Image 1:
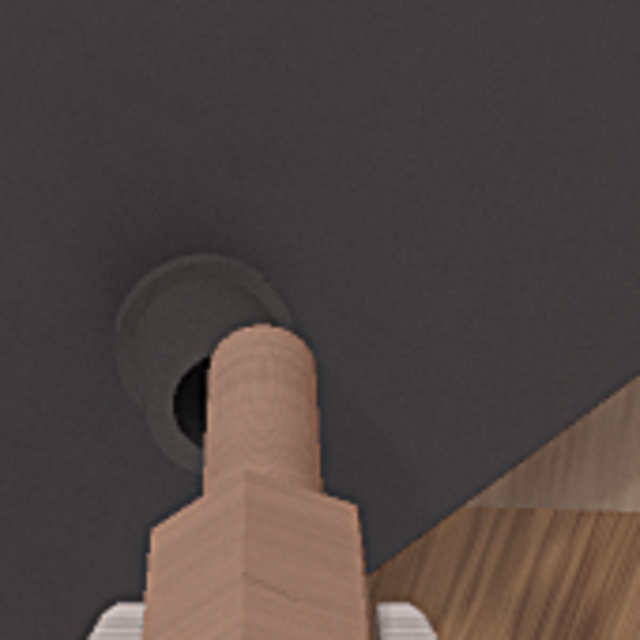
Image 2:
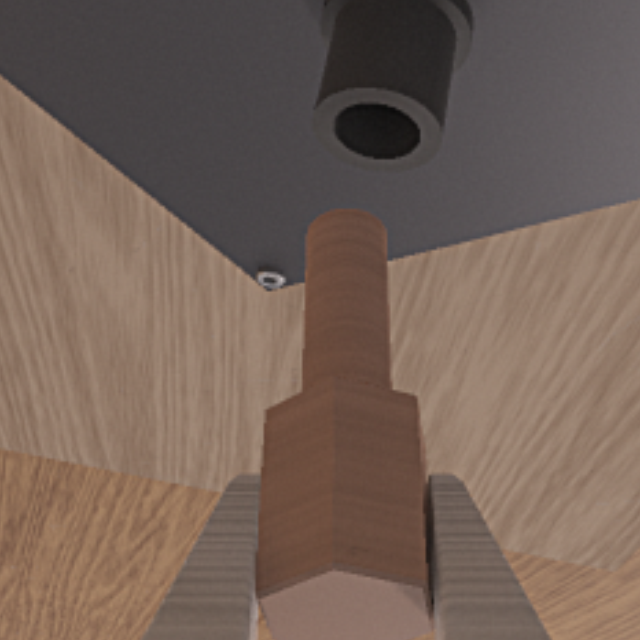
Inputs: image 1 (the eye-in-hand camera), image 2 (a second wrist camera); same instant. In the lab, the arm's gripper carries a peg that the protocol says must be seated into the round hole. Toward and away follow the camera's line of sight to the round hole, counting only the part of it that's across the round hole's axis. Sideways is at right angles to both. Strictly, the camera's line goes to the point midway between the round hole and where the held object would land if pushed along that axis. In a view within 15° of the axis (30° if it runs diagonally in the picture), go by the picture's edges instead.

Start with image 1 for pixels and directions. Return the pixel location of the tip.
(262, 371)
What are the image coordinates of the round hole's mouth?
(226, 403)
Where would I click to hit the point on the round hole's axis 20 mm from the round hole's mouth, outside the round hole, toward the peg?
(256, 483)
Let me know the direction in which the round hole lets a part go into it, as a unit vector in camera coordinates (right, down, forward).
[-0.16, -0.27, 0.95]
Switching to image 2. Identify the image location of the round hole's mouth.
(376, 132)
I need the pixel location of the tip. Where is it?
(346, 237)
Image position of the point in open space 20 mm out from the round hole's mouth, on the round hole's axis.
(351, 263)
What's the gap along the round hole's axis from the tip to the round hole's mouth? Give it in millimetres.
11 mm
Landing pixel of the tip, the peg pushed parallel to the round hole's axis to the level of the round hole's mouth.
(360, 166)
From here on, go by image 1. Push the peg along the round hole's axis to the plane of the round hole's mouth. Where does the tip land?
(244, 332)
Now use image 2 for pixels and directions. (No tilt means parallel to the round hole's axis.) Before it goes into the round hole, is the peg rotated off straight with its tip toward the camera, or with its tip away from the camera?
It's rotated with its tip away from the camera.
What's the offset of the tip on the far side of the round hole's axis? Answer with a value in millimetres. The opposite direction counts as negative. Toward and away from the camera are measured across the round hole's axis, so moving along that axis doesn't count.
8
